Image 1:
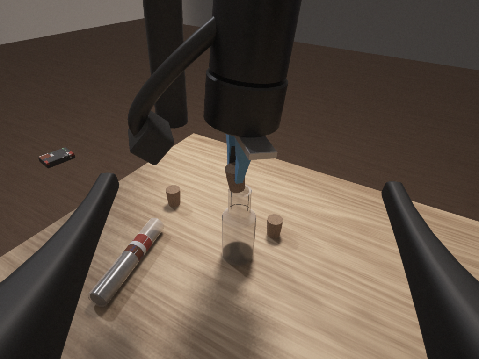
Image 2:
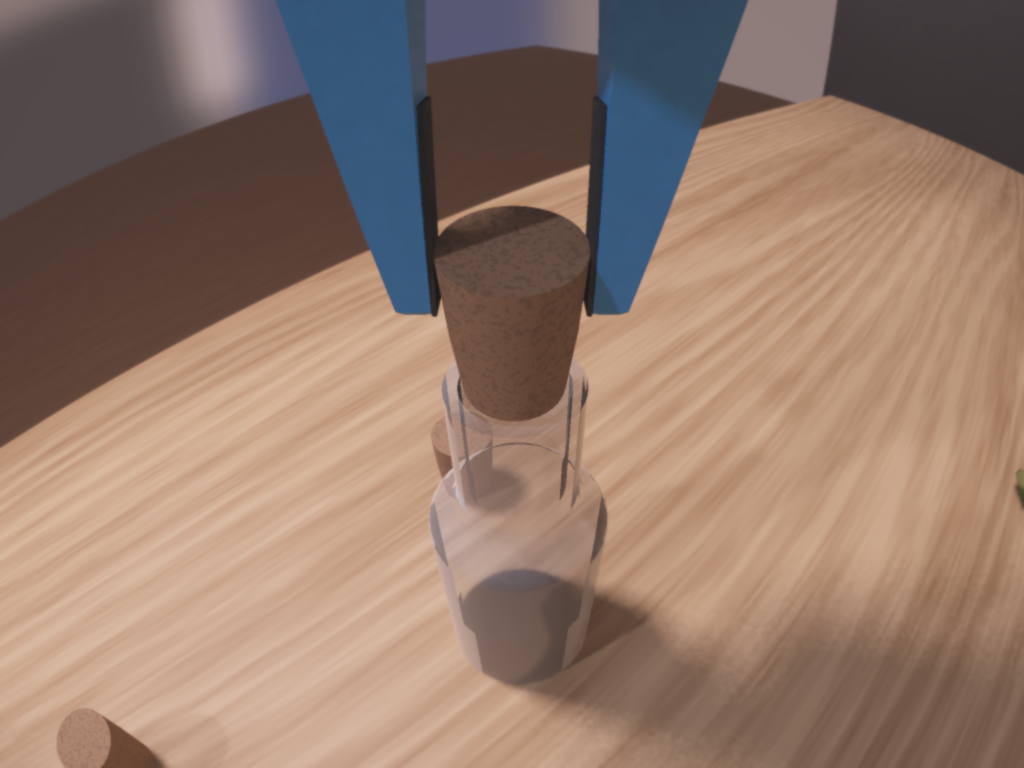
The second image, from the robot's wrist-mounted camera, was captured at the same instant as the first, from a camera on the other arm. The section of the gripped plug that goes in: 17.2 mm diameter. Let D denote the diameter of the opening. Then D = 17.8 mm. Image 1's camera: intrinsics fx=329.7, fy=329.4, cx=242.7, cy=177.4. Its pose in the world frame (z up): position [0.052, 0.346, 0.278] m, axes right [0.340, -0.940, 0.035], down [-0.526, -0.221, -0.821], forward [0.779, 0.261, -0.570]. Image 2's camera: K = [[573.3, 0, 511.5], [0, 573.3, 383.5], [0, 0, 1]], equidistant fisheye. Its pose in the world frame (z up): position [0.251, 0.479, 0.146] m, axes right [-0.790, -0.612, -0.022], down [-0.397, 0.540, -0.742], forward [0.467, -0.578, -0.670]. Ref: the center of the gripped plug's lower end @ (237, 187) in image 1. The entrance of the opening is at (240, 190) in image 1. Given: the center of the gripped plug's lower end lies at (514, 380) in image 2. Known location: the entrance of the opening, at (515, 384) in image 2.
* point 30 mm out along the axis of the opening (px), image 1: (241, 163)
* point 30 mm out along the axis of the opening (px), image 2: (510, 200)
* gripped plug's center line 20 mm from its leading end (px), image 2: (512, 270)
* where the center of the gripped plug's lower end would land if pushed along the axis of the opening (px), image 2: (514, 397)
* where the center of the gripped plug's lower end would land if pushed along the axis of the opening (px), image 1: (237, 190)

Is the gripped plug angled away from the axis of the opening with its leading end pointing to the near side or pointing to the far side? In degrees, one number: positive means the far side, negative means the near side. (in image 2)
7

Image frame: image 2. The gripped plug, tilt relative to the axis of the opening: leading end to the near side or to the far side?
far side
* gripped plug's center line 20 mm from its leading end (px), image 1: (235, 171)

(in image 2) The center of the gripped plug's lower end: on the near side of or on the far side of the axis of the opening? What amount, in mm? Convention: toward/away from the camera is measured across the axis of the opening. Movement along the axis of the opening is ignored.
near side, 3 mm

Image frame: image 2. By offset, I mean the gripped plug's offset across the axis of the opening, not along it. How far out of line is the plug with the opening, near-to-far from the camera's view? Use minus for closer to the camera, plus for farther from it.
-3 mm

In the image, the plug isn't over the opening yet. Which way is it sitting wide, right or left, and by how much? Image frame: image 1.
Left, 3 mm

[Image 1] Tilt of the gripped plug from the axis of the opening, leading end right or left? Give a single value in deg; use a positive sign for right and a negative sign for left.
7

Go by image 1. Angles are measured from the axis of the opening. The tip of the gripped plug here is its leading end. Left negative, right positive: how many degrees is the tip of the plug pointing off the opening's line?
7°
